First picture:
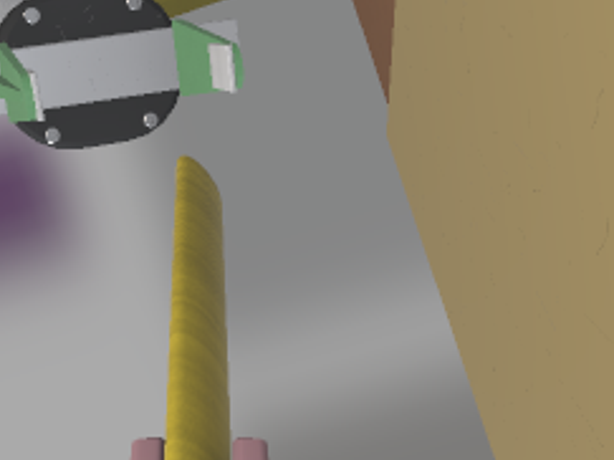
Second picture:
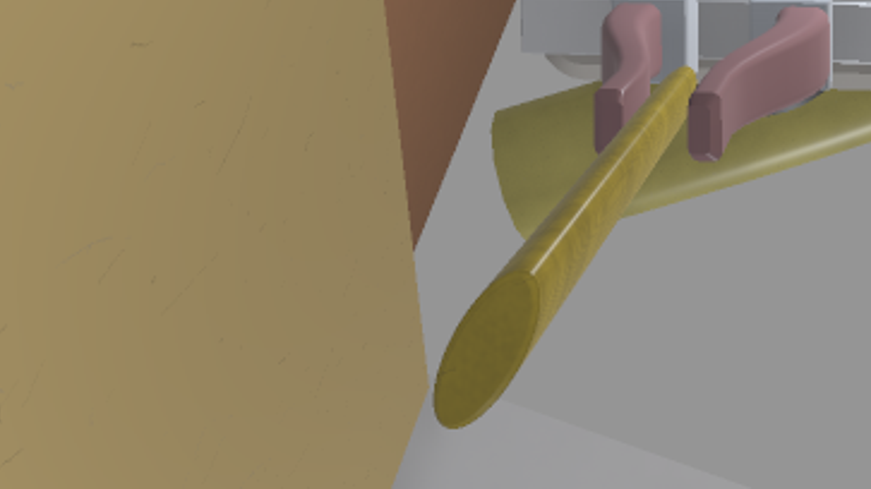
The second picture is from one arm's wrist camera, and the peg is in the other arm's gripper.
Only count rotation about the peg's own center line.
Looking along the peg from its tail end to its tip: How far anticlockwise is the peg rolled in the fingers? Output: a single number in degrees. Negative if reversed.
+30
